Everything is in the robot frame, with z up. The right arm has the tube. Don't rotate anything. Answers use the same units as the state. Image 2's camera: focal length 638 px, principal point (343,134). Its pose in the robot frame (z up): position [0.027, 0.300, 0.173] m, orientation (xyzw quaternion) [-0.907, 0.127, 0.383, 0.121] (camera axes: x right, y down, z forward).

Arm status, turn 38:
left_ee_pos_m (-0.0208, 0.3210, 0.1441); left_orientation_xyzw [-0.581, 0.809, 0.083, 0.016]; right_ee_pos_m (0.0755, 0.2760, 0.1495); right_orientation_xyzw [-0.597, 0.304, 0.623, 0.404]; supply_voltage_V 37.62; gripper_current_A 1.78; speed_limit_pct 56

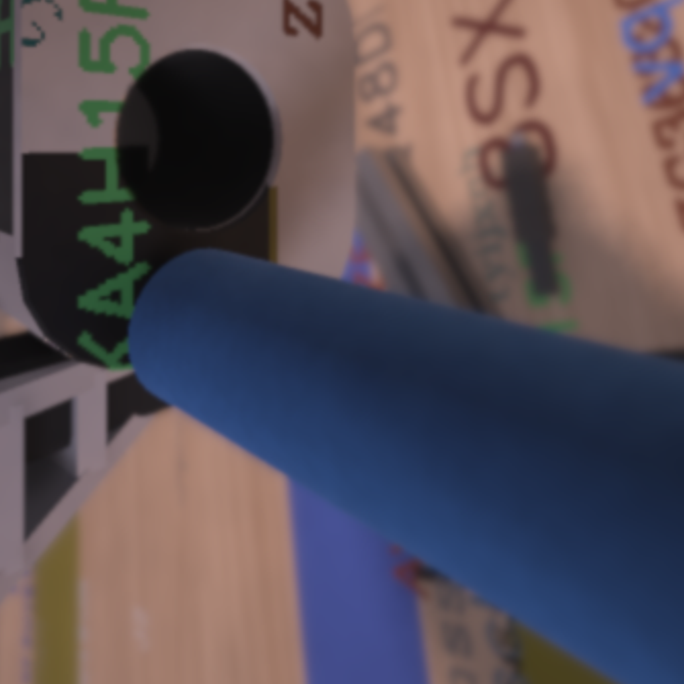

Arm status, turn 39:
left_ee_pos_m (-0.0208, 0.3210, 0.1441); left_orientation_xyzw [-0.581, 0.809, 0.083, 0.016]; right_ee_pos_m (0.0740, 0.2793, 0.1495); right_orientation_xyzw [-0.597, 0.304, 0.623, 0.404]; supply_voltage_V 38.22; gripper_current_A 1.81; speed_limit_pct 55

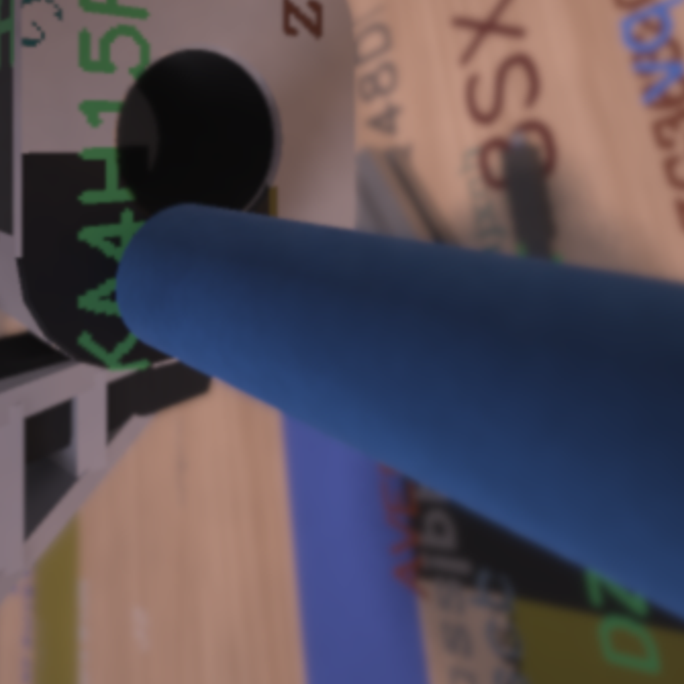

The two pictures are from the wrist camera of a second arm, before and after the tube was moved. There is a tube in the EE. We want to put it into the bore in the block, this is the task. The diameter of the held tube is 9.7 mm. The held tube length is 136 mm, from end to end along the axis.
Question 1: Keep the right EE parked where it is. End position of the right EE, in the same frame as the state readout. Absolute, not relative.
(0.0740, 0.2793, 0.1495)
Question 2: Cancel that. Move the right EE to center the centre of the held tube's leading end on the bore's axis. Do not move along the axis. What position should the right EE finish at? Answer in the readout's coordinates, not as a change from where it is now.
(0.0770, 0.2882, 0.1489)
